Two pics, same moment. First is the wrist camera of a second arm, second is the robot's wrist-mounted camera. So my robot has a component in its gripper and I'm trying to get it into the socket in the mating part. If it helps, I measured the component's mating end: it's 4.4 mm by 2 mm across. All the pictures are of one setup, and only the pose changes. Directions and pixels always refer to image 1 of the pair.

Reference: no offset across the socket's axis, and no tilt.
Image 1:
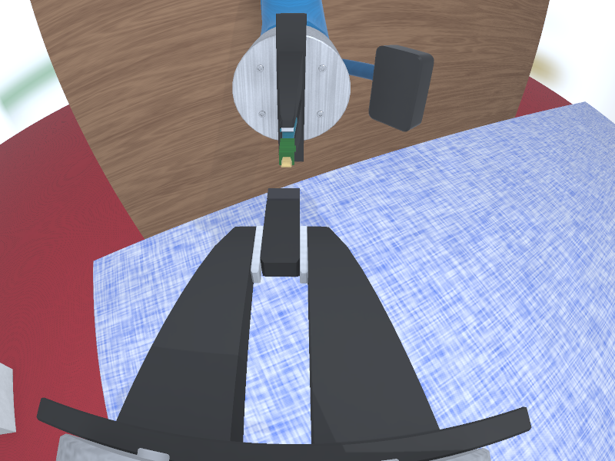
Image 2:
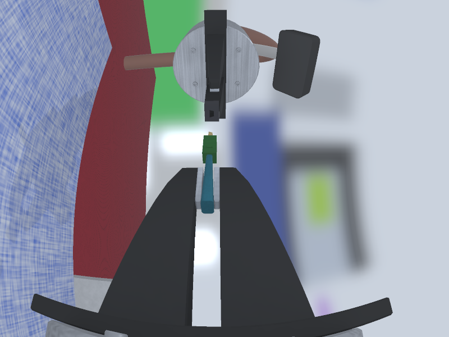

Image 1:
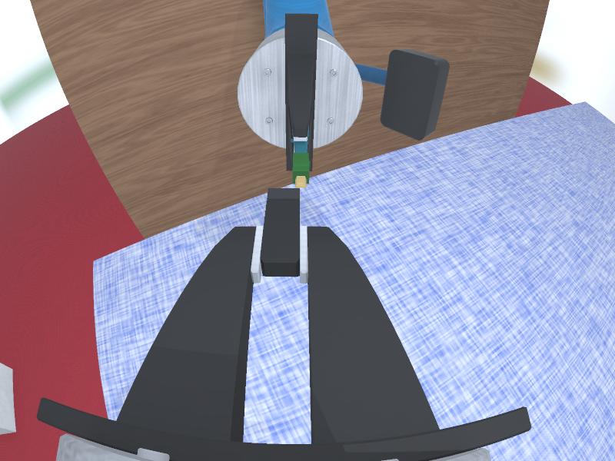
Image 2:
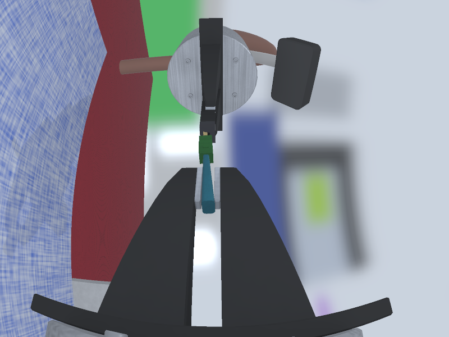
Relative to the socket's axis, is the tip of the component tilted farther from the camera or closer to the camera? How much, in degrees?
farther, 3°
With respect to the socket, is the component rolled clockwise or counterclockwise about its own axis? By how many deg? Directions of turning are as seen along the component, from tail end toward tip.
0°
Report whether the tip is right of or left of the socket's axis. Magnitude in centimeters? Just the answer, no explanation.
right, 0.61 cm
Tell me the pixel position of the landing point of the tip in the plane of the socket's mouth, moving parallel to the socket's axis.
(301, 198)
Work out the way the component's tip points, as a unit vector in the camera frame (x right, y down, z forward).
[0.02, 0.75, -0.67]

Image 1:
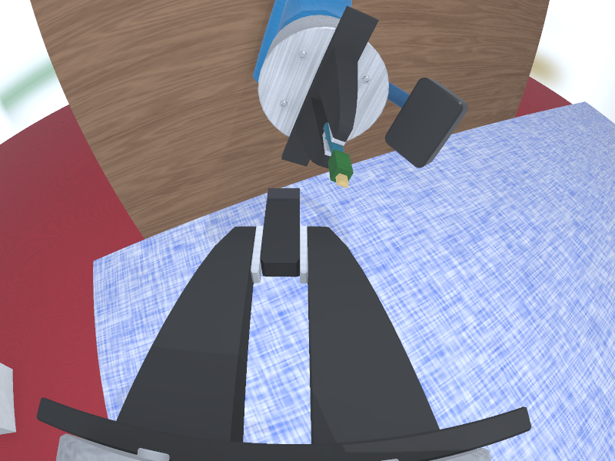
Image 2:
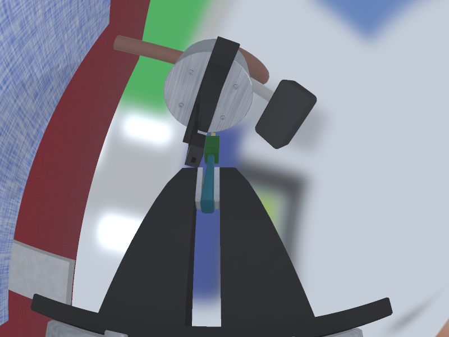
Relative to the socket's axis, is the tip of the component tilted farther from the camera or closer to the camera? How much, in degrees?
0°
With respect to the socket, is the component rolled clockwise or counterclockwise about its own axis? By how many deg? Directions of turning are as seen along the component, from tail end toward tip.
counterclockwise, 20°
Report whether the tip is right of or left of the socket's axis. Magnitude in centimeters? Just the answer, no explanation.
right, 2.15 cm
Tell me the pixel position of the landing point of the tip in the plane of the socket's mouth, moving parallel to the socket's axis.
(343, 186)
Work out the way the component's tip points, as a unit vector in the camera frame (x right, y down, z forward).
[0.02, 0.71, -0.70]

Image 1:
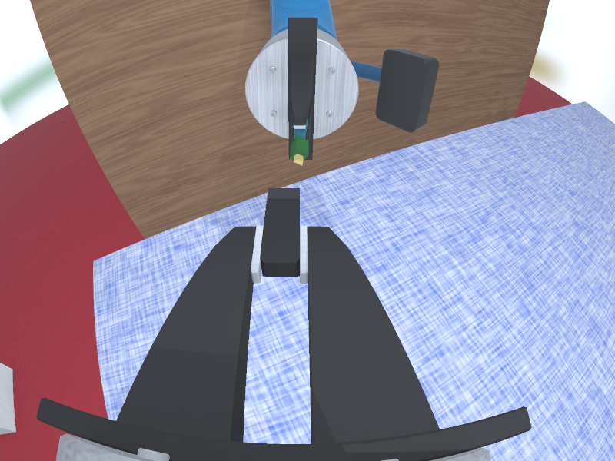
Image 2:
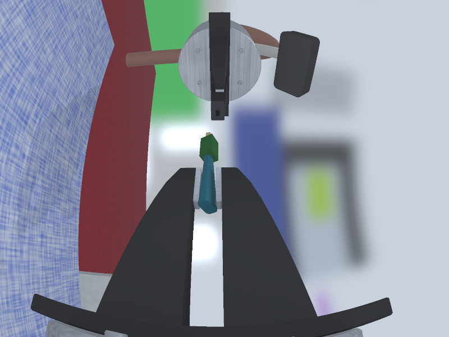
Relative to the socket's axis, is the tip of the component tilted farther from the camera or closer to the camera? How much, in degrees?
farther, 1°
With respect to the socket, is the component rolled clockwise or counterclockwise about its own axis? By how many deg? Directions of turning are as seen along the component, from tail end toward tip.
counterclockwise, 27°
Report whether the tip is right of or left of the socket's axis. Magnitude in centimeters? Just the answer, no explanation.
right, 0.54 cm
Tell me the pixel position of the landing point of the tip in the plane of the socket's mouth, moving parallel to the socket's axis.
(298, 205)
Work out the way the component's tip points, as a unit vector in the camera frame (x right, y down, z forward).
[0.00, 0.72, -0.70]
